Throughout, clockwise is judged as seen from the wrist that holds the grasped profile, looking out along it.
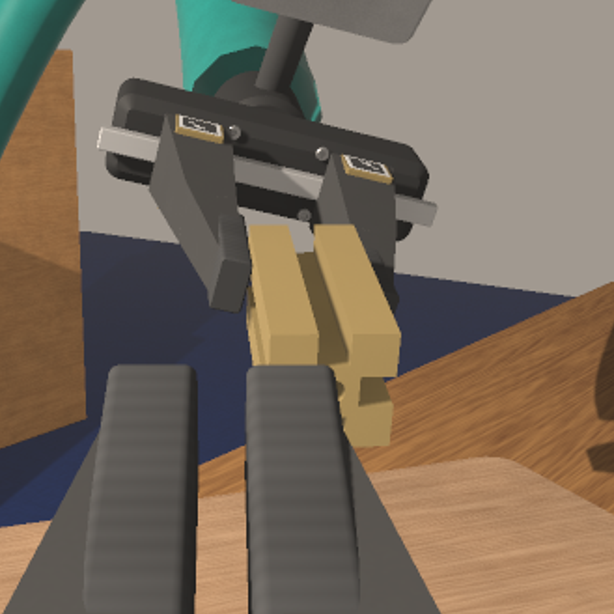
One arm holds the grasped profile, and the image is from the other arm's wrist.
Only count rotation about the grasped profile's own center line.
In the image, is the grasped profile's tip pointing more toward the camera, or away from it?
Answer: Toward
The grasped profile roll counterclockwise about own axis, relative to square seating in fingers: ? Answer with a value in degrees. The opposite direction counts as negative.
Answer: -13.4
